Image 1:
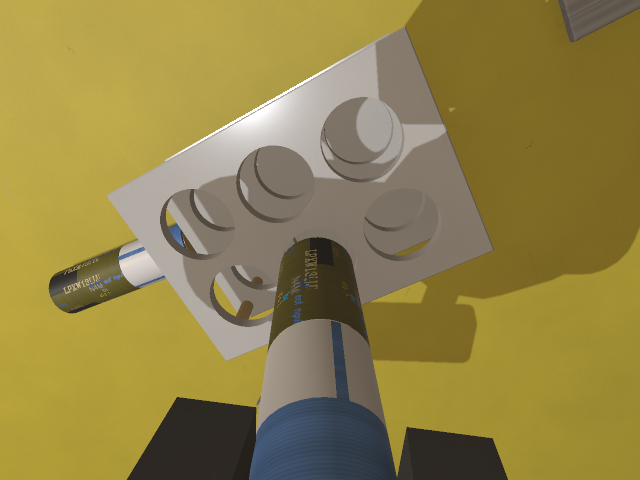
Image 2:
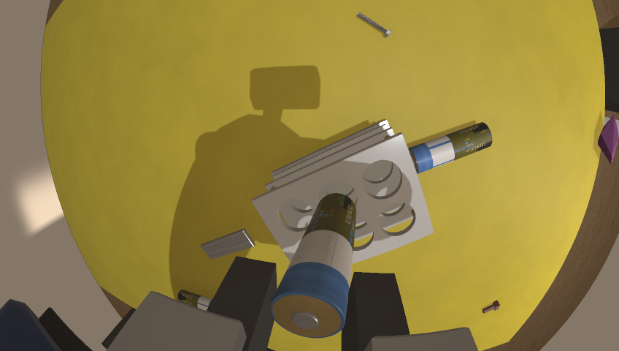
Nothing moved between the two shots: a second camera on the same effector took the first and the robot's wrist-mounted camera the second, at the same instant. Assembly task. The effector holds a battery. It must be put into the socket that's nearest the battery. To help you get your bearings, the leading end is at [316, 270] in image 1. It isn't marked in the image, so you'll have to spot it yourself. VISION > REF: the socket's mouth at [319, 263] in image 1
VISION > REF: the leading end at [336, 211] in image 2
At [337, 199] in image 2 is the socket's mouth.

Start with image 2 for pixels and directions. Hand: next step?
Swing the battery's back end 4° to the right and 2° away from the viewer, pivoting on its leading end. Shift the battery 2.5 mm toward the viewer. Then guide it straight in.
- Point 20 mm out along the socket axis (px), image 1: [315, 295]
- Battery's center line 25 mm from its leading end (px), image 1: [318, 322]
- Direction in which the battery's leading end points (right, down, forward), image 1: [-0.02, -0.41, 0.91]
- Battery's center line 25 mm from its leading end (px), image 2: [330, 235]
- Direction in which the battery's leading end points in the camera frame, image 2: [0.22, -0.27, 0.94]
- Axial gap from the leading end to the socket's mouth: 10.0 mm
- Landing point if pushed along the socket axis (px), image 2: [337, 203]
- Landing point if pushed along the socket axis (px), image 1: [318, 255]

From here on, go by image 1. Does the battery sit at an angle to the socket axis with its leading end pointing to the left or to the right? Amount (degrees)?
4° left

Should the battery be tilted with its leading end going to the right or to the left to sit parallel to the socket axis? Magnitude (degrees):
4° right

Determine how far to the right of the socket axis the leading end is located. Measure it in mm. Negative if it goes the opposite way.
-0.6
